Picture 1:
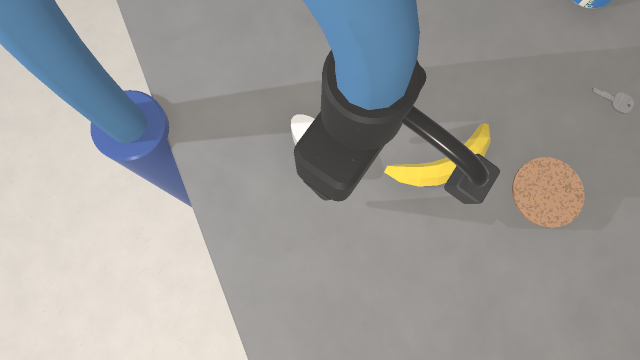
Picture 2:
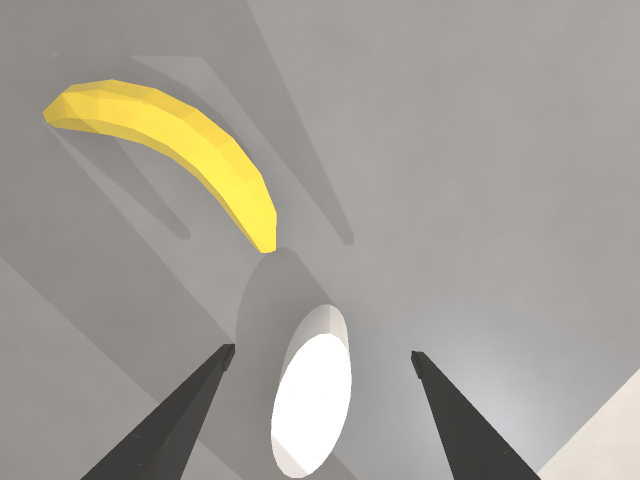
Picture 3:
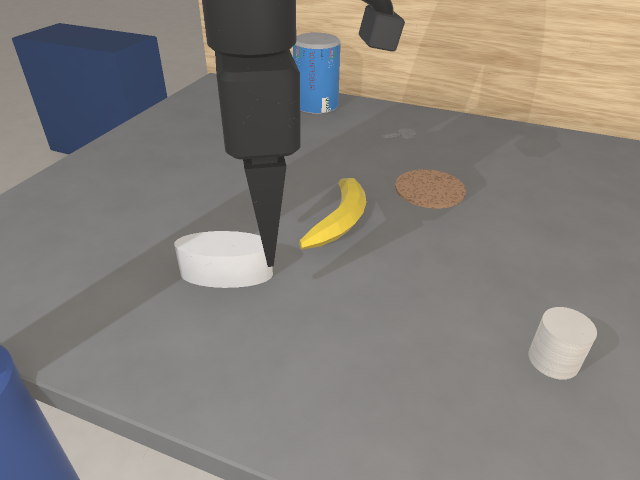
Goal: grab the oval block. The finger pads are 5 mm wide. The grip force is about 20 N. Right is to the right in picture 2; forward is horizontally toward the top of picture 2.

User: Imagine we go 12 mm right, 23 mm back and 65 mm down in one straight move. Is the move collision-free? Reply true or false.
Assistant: false
